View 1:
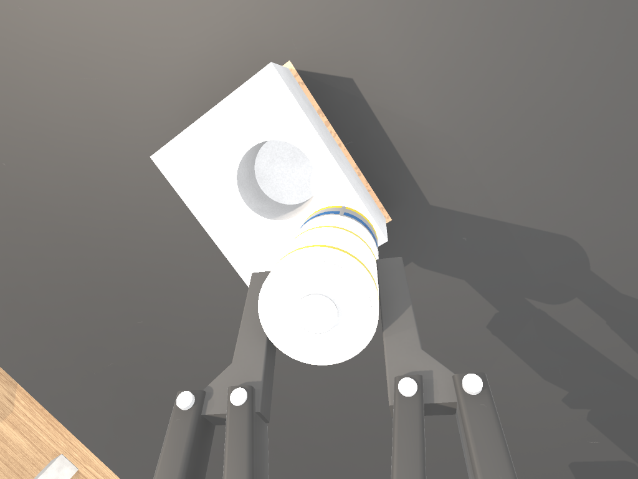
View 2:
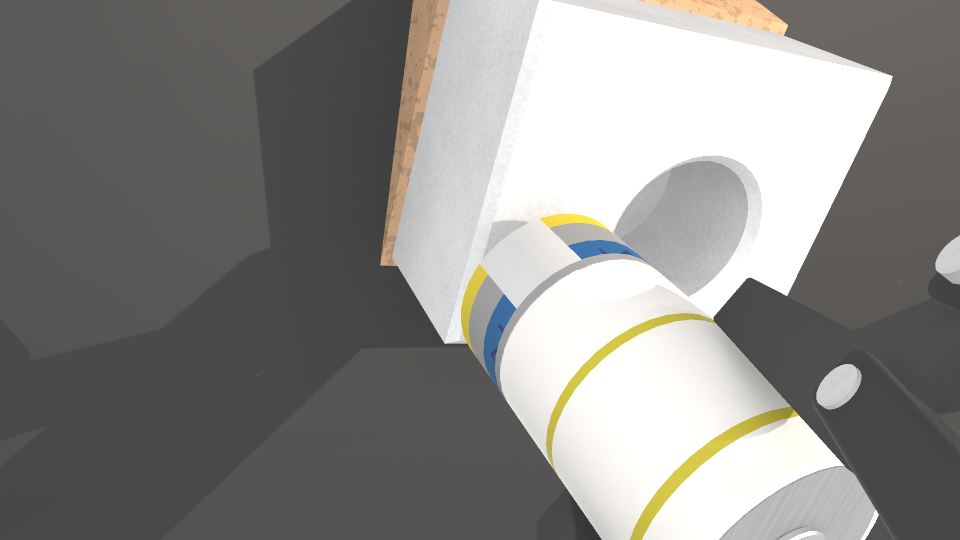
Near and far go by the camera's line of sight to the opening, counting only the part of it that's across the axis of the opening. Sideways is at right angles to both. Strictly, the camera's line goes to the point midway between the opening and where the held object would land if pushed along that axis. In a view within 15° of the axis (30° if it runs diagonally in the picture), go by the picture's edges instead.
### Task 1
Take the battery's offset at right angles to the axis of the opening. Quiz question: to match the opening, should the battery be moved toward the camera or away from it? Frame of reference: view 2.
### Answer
Away from it

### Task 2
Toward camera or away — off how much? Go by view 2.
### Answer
25 mm toward the camera.

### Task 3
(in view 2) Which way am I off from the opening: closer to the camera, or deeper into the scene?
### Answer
Closer to the camera.

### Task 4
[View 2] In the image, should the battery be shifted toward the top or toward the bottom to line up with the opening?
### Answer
Toward the top

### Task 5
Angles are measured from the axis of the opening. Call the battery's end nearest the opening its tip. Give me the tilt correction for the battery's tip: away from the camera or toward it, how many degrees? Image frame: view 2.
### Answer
Away from the camera, 2.0°
